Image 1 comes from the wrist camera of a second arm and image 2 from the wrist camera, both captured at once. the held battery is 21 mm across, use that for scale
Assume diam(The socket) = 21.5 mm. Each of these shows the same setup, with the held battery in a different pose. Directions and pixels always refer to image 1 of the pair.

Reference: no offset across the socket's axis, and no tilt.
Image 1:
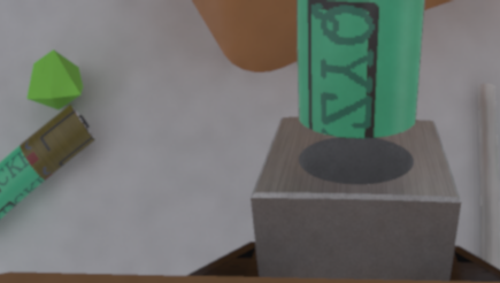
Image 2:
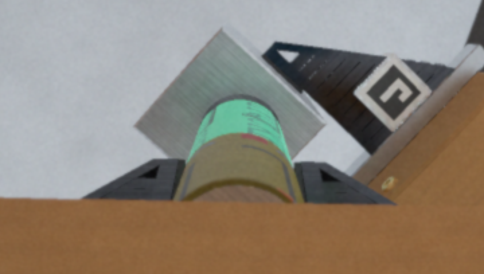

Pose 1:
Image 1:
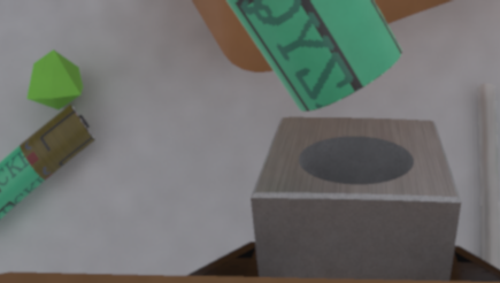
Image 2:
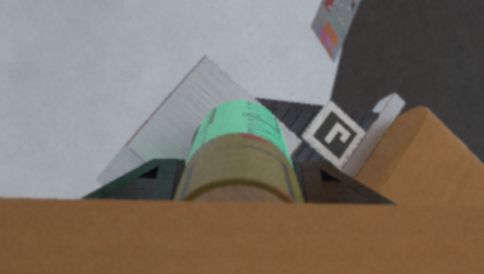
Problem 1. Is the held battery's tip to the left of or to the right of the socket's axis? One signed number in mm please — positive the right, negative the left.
-1.4
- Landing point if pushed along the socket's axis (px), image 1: (349, 154)

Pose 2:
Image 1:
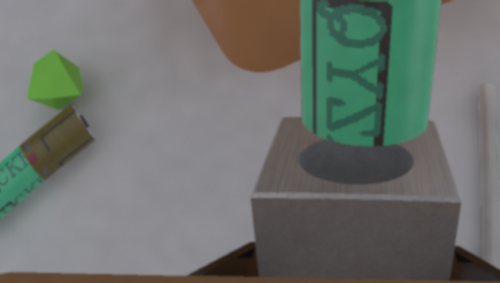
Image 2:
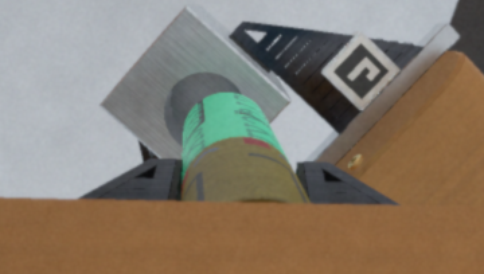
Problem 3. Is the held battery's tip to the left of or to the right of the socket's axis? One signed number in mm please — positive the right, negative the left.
1.3
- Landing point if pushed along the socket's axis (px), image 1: (363, 173)
